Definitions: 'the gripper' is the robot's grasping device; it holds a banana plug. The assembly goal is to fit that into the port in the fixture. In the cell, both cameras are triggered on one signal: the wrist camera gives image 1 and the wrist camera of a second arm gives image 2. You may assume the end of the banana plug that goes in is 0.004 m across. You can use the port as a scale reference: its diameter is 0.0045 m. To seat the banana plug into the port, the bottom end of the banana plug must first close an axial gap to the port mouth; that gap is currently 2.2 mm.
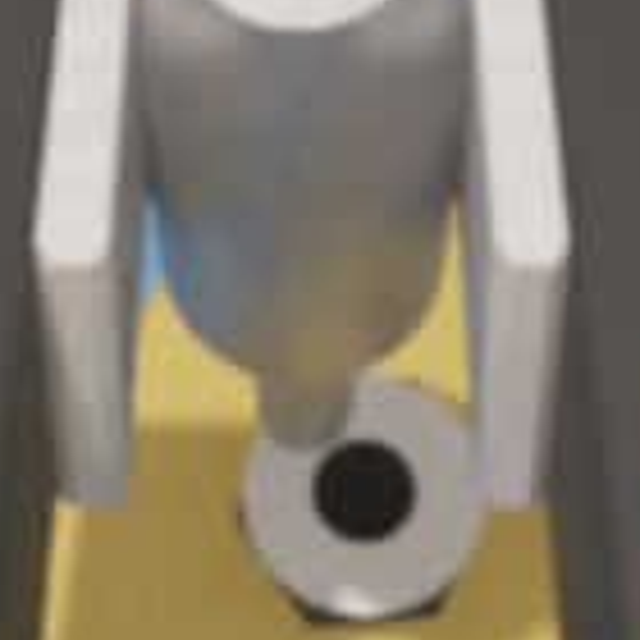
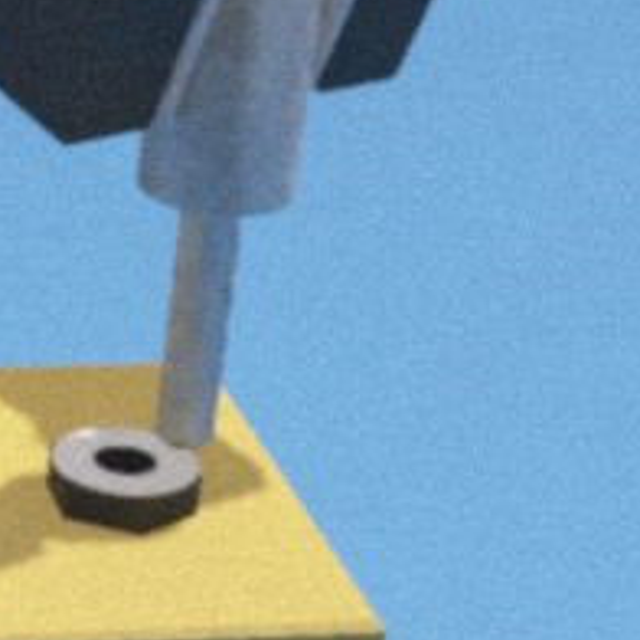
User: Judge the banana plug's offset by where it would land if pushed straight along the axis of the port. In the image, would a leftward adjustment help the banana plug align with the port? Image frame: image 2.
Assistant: Yes
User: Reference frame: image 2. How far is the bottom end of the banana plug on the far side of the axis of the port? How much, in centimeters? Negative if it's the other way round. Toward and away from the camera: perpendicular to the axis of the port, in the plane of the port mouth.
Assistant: -0.03
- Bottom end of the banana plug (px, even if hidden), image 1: (304, 408)
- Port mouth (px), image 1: (364, 491)
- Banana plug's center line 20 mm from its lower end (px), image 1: (302, 222)
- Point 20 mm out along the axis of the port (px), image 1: (376, 322)
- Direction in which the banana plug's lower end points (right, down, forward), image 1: [0.00, 0.53, 0.85]
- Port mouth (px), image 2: (125, 461)
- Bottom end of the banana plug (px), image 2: (183, 440)
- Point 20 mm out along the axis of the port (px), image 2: (156, 182)
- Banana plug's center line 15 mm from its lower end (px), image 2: (209, 231)
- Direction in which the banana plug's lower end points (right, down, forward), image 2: [-0.04, 0.89, 0.45]
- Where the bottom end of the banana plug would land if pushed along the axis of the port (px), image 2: (179, 469)
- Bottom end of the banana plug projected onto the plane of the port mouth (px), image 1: (304, 425)
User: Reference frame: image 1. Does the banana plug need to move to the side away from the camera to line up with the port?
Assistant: No
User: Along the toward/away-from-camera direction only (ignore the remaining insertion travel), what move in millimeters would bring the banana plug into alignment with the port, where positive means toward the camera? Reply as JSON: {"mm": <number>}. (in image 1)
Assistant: {"mm": 2.7}
